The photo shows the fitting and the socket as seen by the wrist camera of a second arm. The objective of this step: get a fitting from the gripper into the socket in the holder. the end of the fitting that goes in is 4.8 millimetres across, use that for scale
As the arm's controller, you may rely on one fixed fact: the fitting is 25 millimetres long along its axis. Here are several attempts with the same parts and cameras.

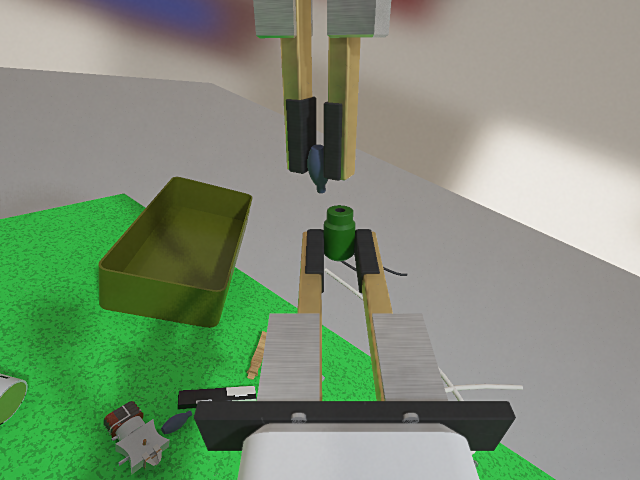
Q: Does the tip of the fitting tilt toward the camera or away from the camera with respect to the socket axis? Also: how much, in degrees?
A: away, 12°
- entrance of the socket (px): [340, 210]

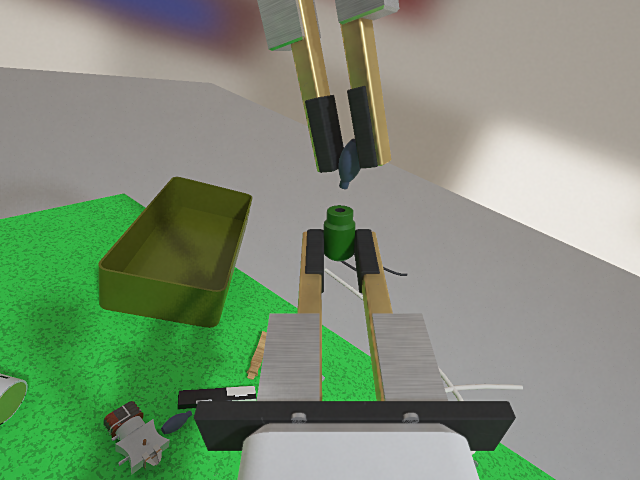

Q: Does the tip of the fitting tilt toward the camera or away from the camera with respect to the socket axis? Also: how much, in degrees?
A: away, 8°
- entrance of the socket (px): [340, 210]

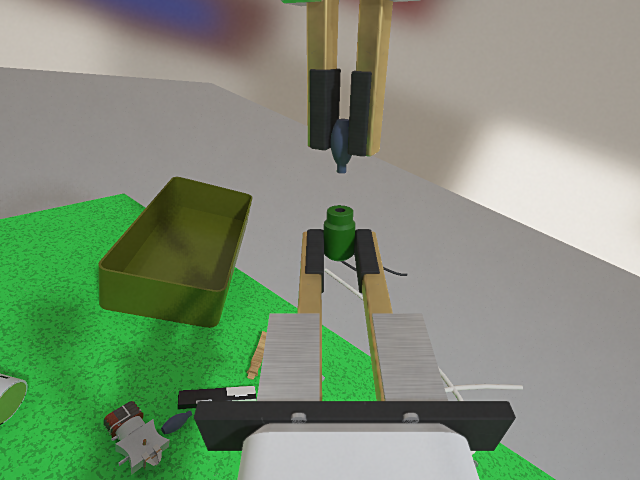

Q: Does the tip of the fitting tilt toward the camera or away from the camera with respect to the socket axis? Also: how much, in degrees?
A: 0°
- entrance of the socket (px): [340, 210]
